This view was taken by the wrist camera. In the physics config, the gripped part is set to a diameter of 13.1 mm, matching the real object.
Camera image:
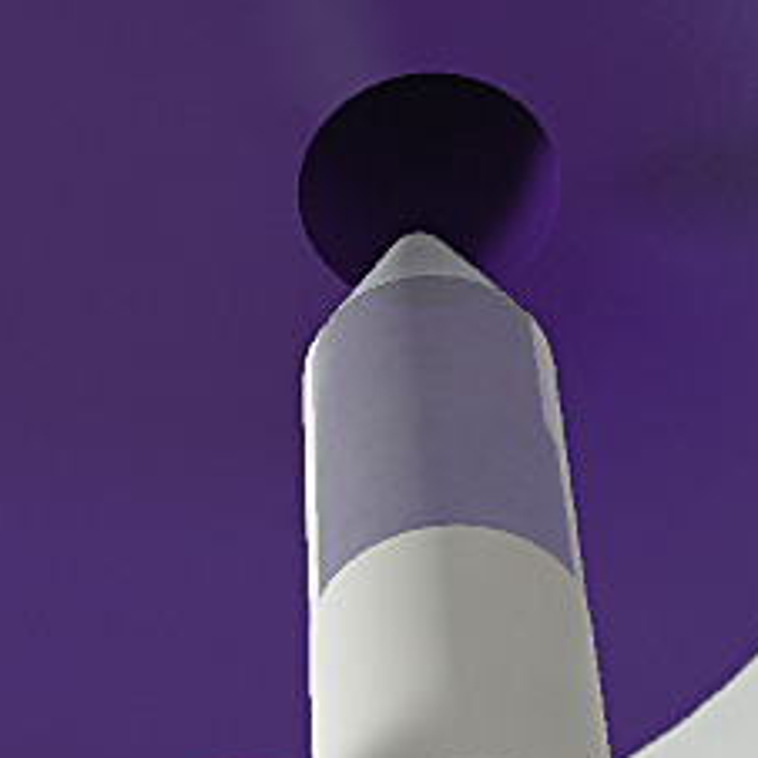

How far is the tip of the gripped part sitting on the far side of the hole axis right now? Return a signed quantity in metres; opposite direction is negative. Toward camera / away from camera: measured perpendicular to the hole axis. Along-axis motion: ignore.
-0.0002
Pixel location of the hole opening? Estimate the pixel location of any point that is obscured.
(429, 194)
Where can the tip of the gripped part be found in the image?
(418, 259)
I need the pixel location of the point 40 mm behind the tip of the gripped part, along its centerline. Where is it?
(460, 752)
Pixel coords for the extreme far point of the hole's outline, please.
(438, 307)
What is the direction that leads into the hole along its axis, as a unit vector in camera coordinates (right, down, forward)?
[-0.05, -0.74, 0.67]
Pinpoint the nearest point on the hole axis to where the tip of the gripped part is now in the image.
(435, 261)
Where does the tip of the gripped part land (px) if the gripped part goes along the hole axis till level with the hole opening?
(413, 192)
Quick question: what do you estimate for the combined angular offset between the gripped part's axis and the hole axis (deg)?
0°
